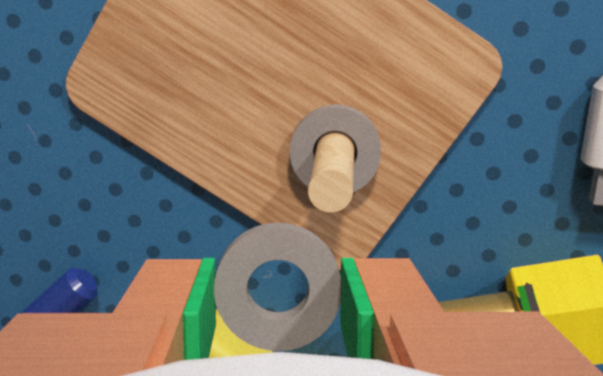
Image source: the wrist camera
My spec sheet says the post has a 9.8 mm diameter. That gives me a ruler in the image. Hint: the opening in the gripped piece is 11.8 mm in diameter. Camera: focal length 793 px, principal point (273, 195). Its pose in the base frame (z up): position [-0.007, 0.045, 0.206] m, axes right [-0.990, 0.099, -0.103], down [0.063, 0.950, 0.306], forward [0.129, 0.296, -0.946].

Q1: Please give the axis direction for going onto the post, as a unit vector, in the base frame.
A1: [0.00, 0.00, -1.00]
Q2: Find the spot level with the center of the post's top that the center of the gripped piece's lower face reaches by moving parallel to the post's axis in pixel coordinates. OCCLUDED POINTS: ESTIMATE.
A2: (290, 230)
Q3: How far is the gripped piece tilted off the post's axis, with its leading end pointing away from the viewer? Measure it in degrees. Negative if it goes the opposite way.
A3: 9
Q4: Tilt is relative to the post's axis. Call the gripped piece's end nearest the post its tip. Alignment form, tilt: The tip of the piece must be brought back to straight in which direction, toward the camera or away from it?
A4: The tip must be brought back 9° toward the camera.
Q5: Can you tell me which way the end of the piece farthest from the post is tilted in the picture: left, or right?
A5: Right
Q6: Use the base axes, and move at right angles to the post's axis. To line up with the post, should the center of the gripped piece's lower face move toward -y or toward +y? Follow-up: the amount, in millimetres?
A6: 8.8 mm -y
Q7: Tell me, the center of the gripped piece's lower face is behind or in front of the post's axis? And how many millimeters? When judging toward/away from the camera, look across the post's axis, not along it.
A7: 11.0 mm behind
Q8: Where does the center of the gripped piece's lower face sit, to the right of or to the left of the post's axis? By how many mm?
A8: 7.2 mm left
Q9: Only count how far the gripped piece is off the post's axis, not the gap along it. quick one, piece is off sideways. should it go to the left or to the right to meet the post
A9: to the right
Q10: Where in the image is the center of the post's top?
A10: (330, 191)
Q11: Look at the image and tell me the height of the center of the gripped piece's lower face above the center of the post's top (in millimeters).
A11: 28.8
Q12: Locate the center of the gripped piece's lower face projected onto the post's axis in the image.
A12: (324, 237)
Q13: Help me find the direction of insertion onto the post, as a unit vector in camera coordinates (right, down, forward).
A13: [0.10, -0.31, 0.95]
